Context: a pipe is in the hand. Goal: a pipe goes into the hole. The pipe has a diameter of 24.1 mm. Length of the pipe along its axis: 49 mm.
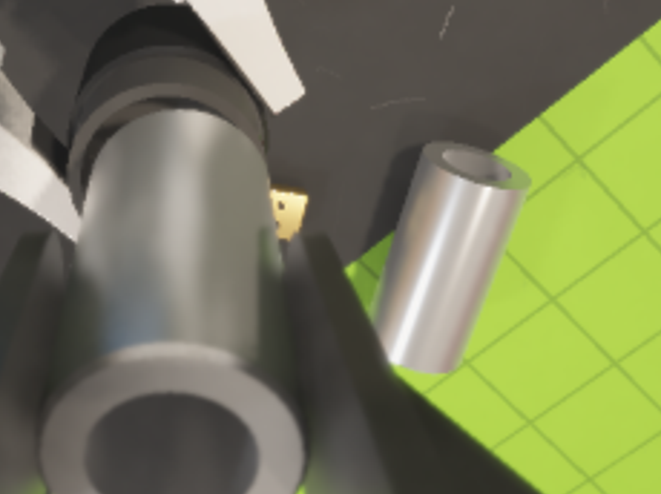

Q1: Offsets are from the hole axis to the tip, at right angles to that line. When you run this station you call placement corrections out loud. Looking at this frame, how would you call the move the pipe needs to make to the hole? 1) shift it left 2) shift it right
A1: 1
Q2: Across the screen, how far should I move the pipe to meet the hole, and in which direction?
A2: 2 mm to the left
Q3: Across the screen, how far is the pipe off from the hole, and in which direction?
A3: 2 mm to the right
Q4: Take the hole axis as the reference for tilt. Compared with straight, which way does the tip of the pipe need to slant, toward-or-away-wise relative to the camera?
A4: Away from the camera
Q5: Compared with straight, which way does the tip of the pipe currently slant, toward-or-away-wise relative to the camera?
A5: Toward the camera
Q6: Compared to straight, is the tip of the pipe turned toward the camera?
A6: Yes
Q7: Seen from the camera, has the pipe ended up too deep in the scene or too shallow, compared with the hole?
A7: Too shallow
